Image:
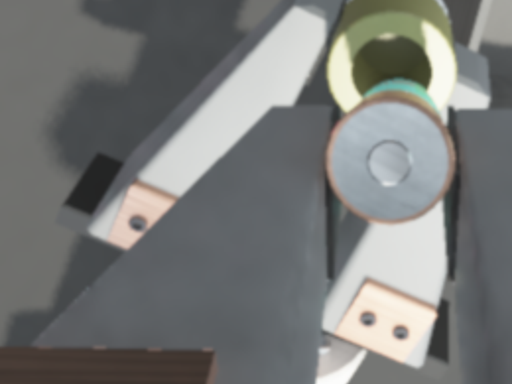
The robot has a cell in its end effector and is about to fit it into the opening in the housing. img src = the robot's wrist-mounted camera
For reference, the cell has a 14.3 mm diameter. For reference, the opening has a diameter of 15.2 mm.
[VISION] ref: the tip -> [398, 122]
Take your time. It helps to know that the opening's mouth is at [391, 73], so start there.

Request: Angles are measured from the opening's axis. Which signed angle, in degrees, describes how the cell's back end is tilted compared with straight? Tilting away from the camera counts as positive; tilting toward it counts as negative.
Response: -21°
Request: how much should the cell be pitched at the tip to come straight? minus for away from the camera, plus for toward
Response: +21°
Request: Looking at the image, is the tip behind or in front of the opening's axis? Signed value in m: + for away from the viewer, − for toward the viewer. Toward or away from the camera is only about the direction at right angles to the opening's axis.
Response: +0.0032
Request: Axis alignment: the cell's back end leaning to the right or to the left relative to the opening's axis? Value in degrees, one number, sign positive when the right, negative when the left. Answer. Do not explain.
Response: -1
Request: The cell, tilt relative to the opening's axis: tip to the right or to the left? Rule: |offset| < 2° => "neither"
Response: neither
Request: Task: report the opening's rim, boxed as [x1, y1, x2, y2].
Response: [350, 34, 433, 110]
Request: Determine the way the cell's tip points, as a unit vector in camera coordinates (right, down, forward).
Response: [0.02, 0.00, 1.00]
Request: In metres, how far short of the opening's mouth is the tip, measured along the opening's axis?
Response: 0.0138 m
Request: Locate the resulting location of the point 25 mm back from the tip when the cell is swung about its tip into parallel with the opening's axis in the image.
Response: [396, 199]
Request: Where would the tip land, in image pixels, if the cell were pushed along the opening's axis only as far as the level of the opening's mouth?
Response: [398, 89]
